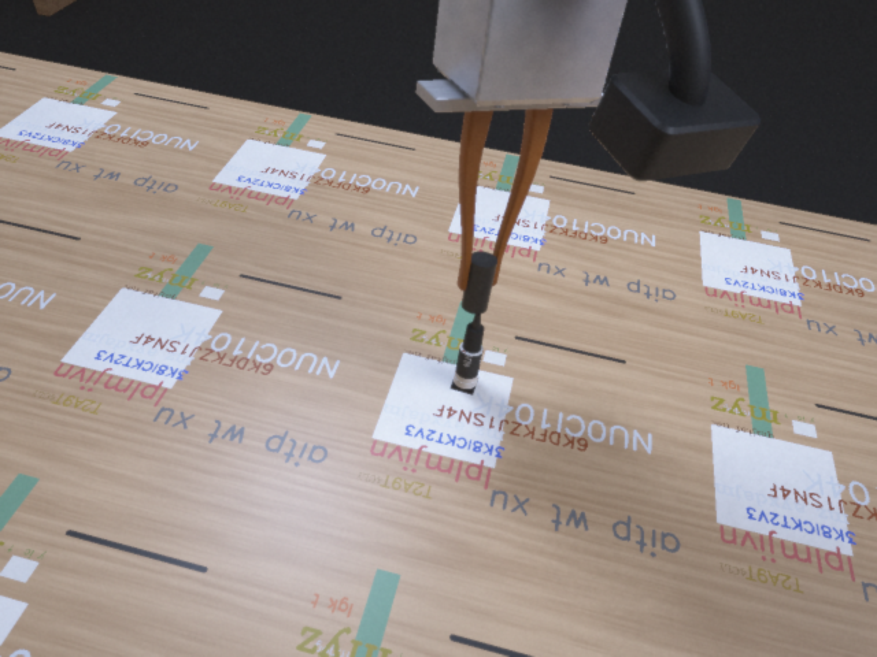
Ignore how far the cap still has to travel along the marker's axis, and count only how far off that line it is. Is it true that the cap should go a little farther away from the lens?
No
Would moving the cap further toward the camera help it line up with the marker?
Yes
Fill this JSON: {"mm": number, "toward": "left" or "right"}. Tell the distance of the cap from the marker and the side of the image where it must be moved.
{"mm": 3.0, "toward": "right"}
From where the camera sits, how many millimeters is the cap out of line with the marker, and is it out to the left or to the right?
3.0 mm, to the left
